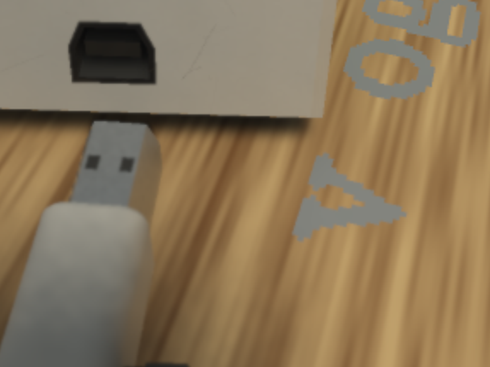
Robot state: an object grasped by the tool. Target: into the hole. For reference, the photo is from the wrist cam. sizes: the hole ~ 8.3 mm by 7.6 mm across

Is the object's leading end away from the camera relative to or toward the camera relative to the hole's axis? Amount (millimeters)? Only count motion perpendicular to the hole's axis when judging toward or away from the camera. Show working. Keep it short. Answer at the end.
Leading end at (124, 143), hole at (112, 53)
Gap along the axis ≈ 11.1 mm
Pushed straight in, it lands at (134, 74)
Its miss has a component of 17.4 px away from the camera
Scale that way ≈ 6.38 px/mm
Offset = 17.4 / 6.38 = 2.7 mm
Final answer: away, 2.7 mm
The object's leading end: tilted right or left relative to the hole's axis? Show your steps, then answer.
Leading end at (124, 143)
20 mm back along its center line: (82, 309)
If it were straight, that would be at (100, 301)
The difference has a component of 16.0 px left
At about 10.93 px/mm, that's 16.0 / 10.93 = 1.5 mm
Its rear end leans asin(1.5 / 20) = 4° that way, so its leading end points right
Final answer: right
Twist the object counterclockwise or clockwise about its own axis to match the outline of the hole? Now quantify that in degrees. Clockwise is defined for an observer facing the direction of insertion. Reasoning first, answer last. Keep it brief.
Across its leading end, its midline runs from (88, 140) to (160, 145)
Matched to the hole, that would run from (87, 139) to (160, 146)
So it's rolled about 2° counterclockwise
Final answer: clockwise, 2 degrees
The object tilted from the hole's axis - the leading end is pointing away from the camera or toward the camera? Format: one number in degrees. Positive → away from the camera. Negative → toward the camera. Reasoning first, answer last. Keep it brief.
If it were straight, the object would be seen about 47° from end-on
It's seen about 52° from end-on
Its rear end leans 52 - 47 = 5° away from the camera, so its leading end points toward the camera
Final answer: -5
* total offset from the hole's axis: 4.0 mm
